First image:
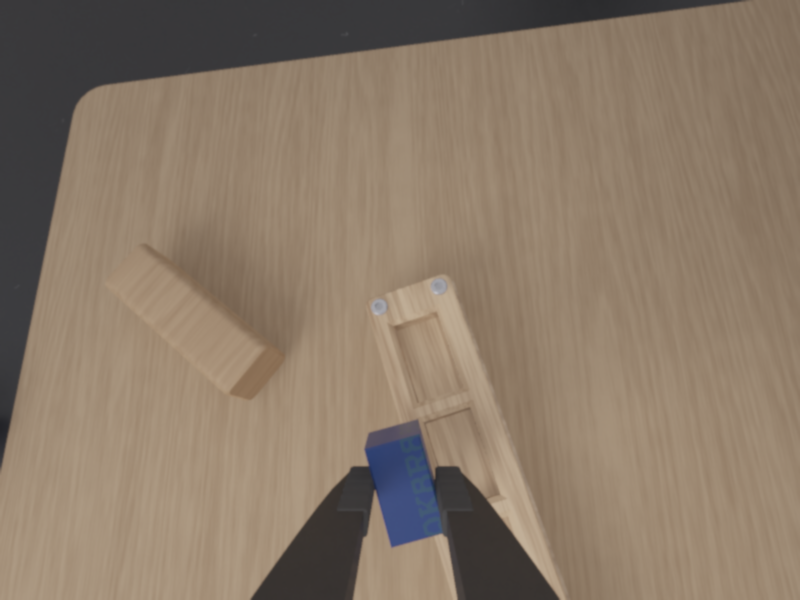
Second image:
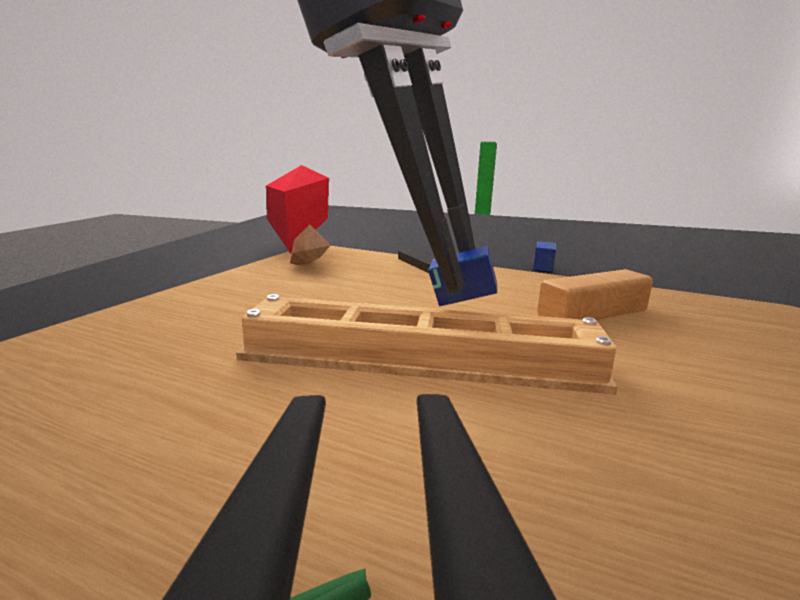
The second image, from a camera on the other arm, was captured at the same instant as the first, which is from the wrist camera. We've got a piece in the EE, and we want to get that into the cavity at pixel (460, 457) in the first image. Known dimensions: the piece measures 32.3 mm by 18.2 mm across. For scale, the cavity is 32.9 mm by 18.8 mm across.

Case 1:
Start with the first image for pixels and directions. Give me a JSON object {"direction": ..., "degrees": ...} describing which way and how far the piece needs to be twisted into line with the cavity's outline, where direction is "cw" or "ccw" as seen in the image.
{"direction": "ccw", "degrees": 3.1}
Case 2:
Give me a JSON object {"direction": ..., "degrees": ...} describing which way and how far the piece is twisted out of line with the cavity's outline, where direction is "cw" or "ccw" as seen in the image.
{"direction": "cw", "degrees": 3.1}
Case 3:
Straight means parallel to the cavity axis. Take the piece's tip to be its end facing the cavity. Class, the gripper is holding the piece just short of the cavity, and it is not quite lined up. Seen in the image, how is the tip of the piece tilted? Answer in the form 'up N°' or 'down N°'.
up 17.7°
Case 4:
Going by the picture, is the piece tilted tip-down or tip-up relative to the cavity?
tip-up
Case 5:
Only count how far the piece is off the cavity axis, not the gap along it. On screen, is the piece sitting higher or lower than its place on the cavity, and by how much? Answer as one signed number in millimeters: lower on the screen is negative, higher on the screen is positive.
-4 mm
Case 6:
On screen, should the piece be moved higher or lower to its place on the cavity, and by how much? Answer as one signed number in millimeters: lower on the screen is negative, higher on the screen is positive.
+4 mm
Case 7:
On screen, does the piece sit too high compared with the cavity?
No
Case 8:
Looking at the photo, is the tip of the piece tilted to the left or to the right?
To the left.
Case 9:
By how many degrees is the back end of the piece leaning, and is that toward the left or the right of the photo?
7.9°, toward the right.
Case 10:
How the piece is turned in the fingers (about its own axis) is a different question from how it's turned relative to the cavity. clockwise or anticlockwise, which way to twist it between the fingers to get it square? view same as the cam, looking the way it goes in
clockwise
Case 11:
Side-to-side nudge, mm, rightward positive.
19 mm
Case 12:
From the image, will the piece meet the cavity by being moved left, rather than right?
No
